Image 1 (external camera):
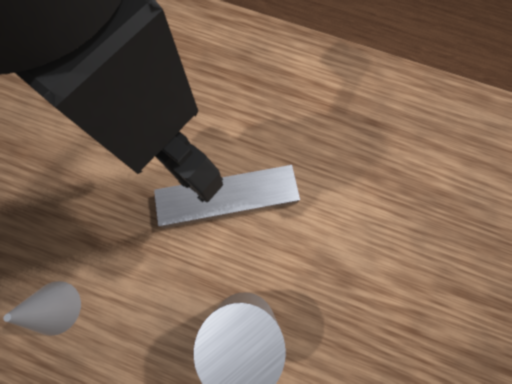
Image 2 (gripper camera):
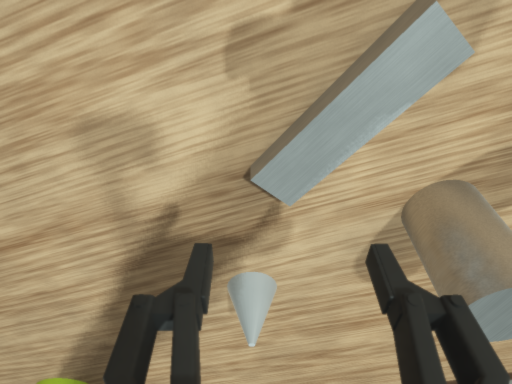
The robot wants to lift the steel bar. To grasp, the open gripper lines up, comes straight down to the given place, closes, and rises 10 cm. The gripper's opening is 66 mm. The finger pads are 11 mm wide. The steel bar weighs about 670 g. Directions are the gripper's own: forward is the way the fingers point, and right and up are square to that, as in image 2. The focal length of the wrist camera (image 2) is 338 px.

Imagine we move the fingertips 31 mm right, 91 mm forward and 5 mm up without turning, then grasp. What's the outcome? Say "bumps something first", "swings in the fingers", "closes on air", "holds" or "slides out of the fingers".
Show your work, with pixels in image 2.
Open fingertips: [275, 136] and [380, 136]
Their height above the table: 9 mm
Way in: clear.
The fingers overlap it by 9 mm from their tips.
Width at the pads: 54 mm
Once gripped, the pads press on it about 30° from head-on.
Weight: about 670 g
Center of mass: [345, 117], 17 mm horizontally from the middle of where it's gripped
That's more twist than the pads can resist.
Answer: swings in the fingers

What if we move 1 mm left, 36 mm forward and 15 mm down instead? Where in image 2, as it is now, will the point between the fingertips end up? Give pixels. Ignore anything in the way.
[281, 220]

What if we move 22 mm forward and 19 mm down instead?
[284, 243]

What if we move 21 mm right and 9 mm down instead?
[335, 265]

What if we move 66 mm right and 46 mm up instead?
[491, 164]

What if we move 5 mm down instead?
[289, 260]

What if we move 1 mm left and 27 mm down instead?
[283, 290]

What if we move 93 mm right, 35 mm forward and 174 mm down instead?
[383, 360]
